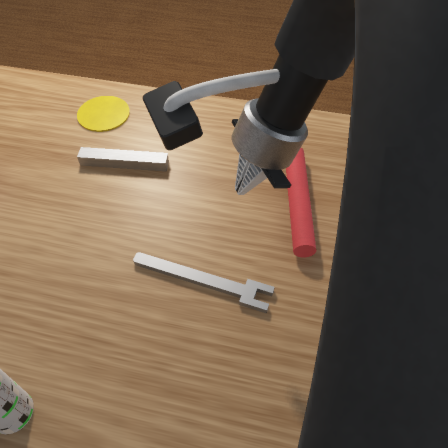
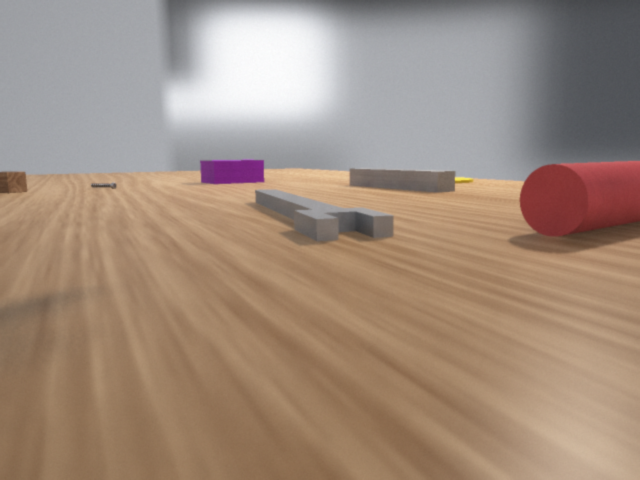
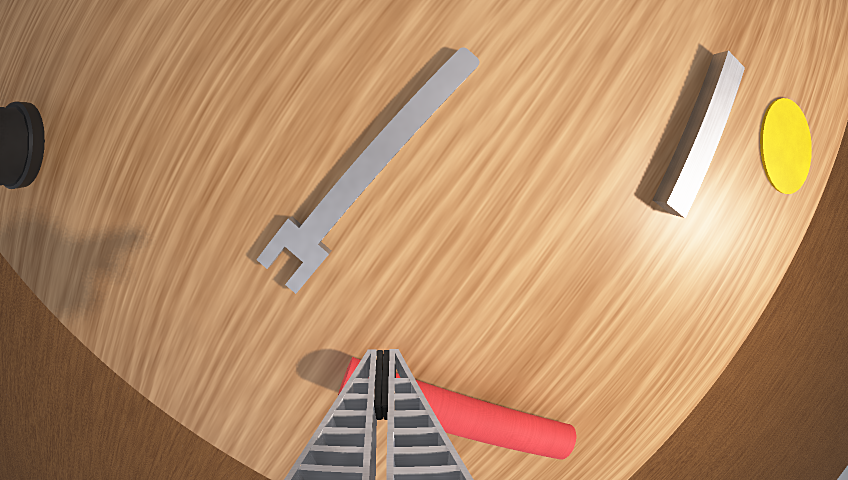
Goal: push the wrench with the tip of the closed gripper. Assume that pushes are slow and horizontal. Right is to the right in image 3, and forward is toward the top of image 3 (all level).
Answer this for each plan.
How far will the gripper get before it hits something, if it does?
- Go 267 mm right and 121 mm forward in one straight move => All the way
